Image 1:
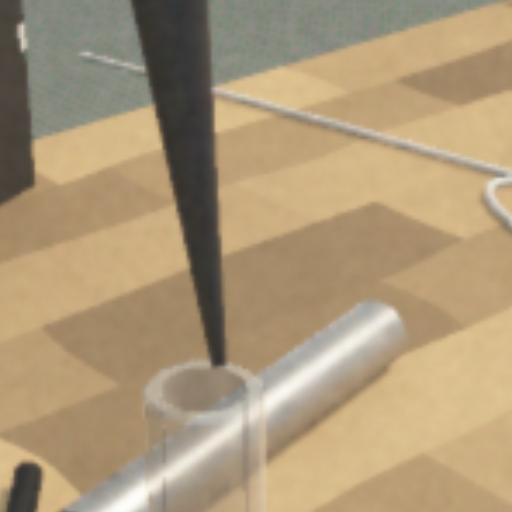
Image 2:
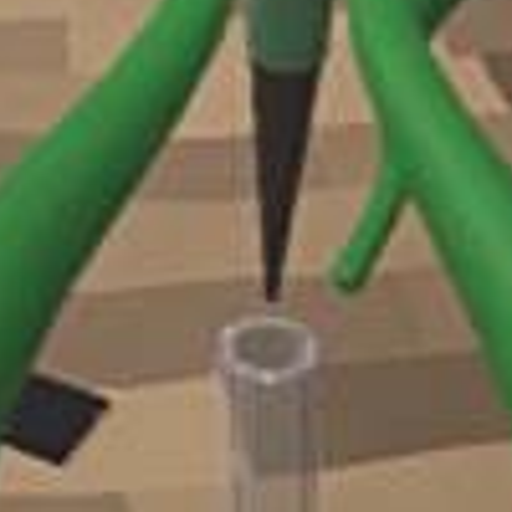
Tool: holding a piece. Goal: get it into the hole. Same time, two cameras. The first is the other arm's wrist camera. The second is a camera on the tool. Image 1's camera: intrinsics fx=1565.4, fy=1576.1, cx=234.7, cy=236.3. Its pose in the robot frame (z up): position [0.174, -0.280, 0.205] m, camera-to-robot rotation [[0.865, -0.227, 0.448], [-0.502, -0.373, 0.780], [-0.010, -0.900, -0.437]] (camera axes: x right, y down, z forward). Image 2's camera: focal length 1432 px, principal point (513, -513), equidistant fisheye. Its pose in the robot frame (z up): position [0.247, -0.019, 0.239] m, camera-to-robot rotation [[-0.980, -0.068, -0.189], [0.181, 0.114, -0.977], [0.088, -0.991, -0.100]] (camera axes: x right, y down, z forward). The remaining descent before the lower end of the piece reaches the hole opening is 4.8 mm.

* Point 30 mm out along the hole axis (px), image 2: (274, 147)

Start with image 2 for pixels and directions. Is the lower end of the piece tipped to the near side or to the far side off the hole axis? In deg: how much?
Far side, 12°
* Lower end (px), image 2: (271, 298)
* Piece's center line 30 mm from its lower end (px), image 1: (179, 69)
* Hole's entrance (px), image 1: (203, 389)
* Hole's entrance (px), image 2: (270, 346)
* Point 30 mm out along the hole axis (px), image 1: (197, 117)

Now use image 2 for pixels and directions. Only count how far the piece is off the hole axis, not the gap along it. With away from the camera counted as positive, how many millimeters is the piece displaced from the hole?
3.7 mm

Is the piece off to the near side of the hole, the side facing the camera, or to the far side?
far
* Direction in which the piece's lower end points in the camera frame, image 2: [-0.14, 0.95, 0.29]
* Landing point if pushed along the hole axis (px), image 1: (219, 406)
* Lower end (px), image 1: (219, 364)

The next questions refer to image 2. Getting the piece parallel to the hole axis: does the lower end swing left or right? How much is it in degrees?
Right, 1°
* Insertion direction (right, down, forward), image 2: [-0.09, 0.99, 0.10]
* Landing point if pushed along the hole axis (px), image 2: (271, 327)
